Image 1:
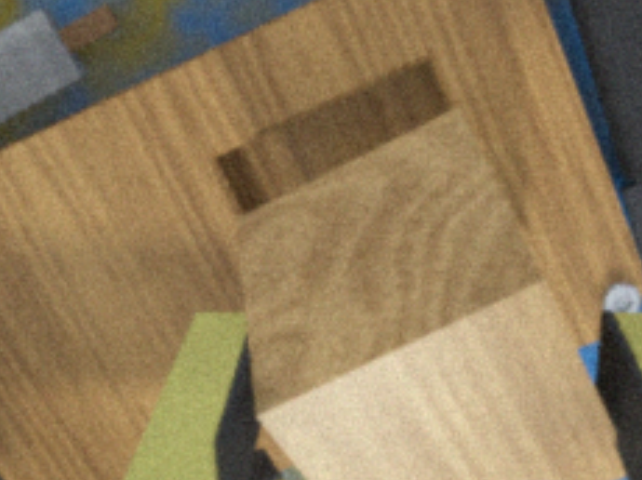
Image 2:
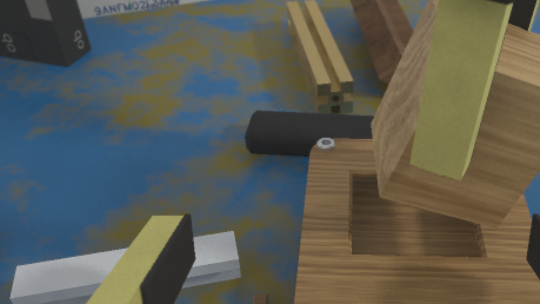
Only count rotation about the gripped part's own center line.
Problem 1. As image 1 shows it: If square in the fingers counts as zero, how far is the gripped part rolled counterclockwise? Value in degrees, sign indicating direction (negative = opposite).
25
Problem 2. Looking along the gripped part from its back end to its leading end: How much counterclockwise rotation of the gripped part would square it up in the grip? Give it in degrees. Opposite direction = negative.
-25
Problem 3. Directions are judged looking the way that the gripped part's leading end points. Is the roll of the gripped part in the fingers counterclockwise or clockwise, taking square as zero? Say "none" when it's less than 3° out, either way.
counterclockwise
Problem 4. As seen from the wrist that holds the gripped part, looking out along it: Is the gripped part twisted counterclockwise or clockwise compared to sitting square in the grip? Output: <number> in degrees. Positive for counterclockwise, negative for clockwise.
25
